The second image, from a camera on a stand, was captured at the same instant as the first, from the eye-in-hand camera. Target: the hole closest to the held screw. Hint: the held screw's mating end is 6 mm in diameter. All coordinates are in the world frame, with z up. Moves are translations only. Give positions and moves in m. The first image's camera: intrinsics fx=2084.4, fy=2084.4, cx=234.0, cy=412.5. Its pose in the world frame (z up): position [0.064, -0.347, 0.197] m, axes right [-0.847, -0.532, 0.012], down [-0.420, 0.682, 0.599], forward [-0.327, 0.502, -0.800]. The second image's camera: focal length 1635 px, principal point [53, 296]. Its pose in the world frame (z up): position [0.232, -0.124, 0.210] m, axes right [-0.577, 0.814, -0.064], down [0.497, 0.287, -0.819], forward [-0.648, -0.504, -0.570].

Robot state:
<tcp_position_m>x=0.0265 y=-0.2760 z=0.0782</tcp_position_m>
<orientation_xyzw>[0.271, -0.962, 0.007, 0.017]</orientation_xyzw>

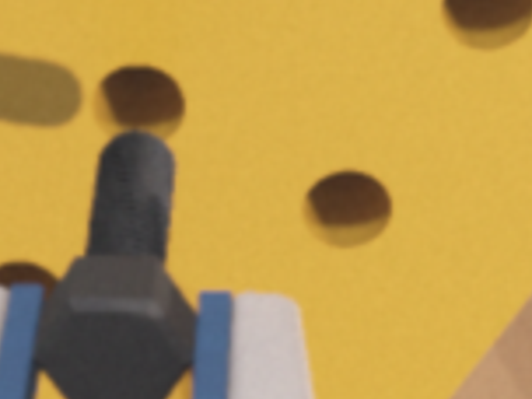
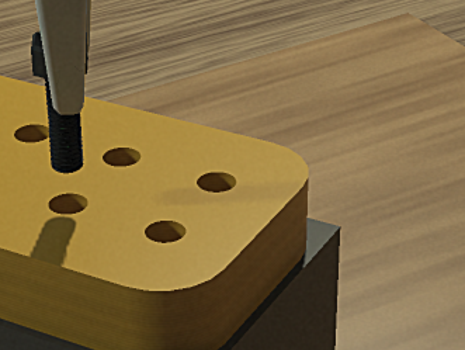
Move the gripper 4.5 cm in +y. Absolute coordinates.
x=0.0265 y=-0.2310 z=0.0782

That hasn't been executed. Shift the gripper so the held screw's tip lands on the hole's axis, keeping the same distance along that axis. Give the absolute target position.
x=0.0267 y=-0.2763 z=0.0782
